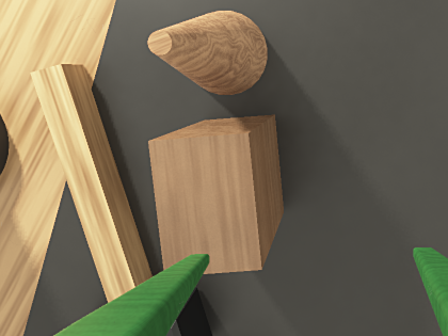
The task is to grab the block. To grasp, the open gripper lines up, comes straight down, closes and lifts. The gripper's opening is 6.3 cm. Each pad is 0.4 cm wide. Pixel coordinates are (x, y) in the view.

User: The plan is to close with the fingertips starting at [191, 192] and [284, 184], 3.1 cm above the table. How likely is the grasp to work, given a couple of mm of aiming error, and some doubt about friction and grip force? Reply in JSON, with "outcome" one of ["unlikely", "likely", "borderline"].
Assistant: {"outcome": "likely"}
